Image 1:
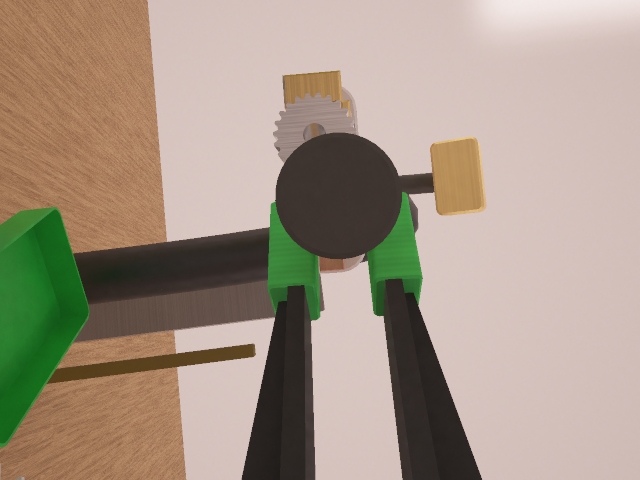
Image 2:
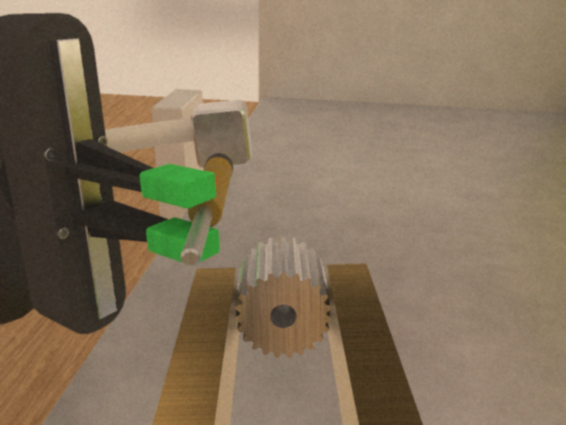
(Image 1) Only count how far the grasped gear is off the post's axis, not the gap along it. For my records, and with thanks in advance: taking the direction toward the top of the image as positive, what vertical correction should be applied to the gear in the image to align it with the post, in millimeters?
-27.0 mm
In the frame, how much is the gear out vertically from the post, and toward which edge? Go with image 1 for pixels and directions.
27.0 mm, toward the top edge
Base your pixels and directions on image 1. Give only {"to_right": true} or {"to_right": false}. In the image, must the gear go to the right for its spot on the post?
{"to_right": true}
